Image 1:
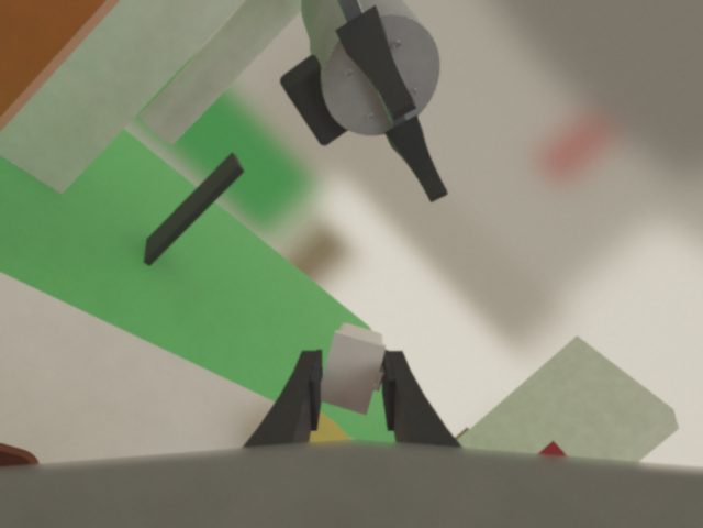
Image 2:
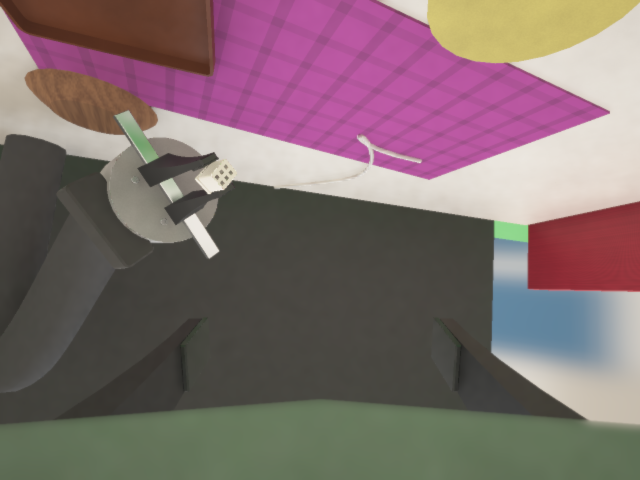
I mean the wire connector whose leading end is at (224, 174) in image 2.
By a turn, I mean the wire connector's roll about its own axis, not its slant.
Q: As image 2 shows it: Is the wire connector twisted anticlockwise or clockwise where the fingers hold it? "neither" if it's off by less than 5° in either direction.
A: anticlockwise

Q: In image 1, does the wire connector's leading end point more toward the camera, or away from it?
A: away

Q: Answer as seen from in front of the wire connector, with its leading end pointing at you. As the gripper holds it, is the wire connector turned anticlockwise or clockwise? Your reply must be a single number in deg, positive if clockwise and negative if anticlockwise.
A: -15

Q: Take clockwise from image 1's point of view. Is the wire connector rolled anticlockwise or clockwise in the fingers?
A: clockwise

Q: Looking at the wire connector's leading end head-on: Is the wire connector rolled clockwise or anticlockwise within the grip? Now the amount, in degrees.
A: 15° anticlockwise
